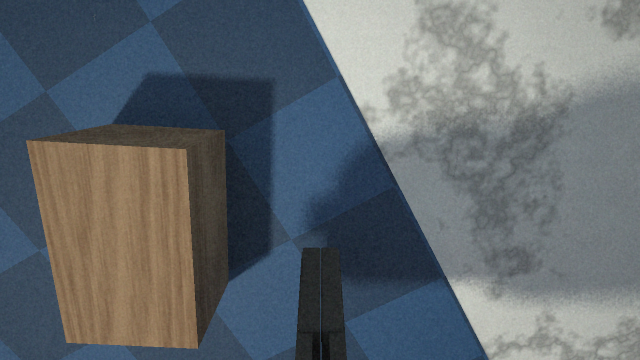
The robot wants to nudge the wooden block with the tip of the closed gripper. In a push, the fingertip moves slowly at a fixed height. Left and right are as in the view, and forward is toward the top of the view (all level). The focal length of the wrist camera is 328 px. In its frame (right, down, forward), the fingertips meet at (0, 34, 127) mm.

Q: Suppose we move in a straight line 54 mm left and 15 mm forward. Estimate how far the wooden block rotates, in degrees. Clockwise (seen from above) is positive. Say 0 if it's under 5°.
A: 0
